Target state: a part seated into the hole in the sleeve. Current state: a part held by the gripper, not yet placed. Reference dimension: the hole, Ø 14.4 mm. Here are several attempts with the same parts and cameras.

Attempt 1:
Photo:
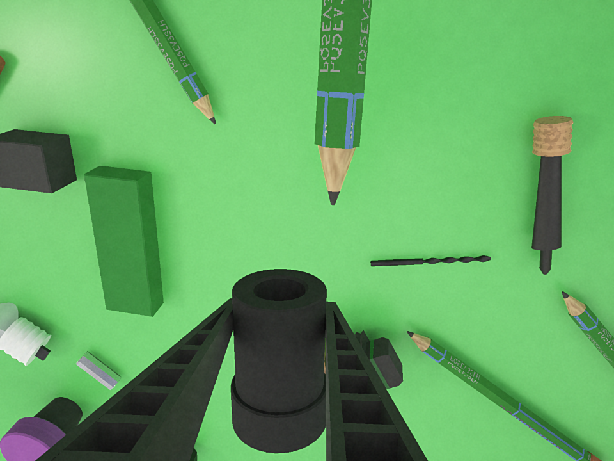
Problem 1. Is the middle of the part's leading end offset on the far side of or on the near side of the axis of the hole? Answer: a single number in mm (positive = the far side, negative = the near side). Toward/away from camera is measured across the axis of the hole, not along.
-18.8
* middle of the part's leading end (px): [332, 204]
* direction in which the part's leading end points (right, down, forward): [-0.05, 0.95, 0.32]
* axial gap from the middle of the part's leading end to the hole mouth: 29.0 mm

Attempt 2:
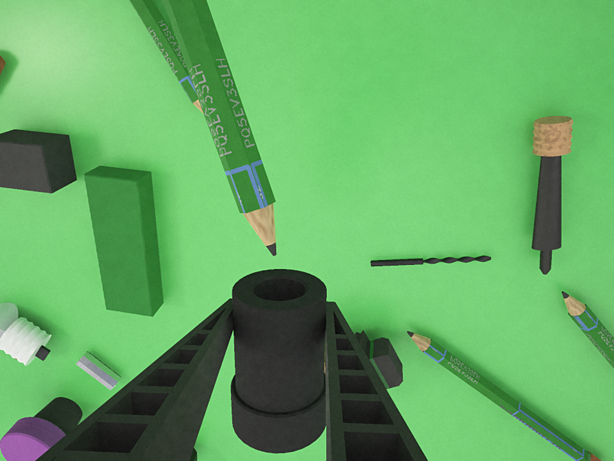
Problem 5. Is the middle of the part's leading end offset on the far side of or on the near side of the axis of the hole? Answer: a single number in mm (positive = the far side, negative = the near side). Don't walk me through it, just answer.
-8.8
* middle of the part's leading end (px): [274, 255]
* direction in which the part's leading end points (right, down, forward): [0.31, 0.93, 0.20]
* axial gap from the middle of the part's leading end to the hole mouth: 13.0 mm

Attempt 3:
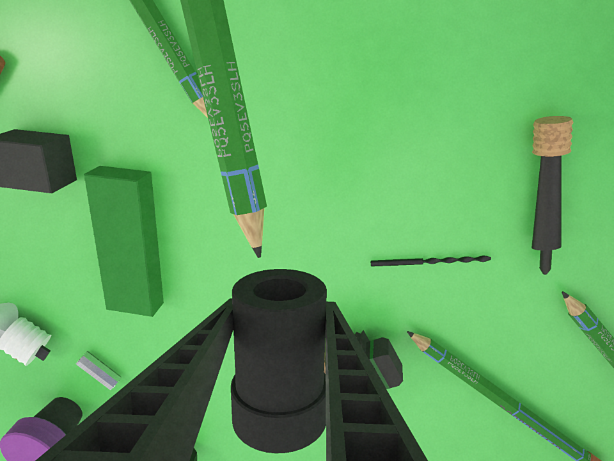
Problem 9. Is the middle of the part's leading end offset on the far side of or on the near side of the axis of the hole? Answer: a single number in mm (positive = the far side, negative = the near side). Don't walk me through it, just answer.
-5.2
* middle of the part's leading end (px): [259, 257]
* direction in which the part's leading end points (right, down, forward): [0.18, 0.95, 0.27]
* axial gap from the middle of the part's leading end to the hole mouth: 11.1 mm
